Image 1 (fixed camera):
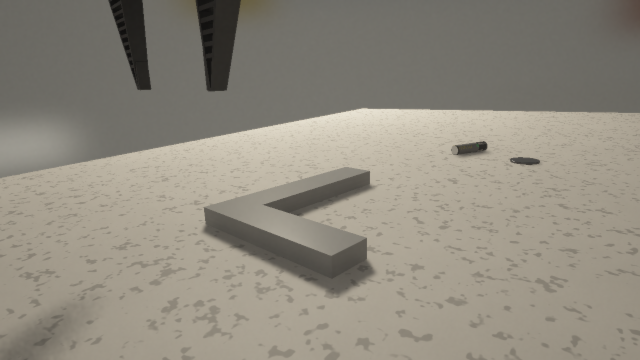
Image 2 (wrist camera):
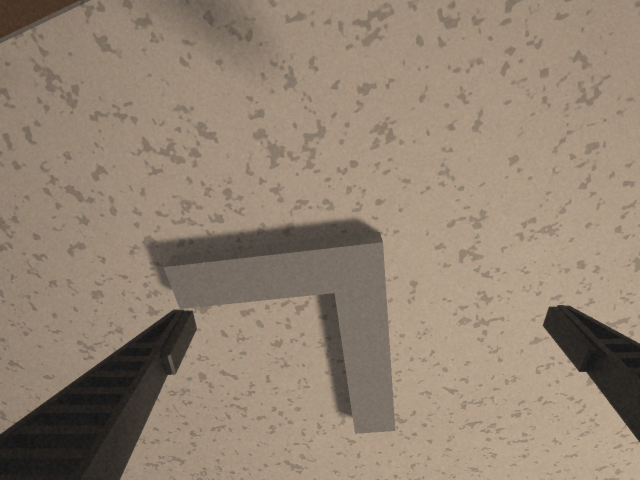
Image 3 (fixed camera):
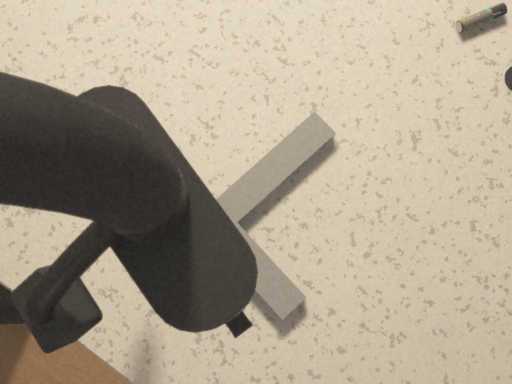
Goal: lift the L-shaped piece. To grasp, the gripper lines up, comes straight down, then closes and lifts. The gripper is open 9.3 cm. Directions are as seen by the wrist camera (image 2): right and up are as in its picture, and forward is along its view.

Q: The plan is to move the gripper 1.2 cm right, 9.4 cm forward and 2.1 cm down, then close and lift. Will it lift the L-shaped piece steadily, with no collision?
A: Yes.
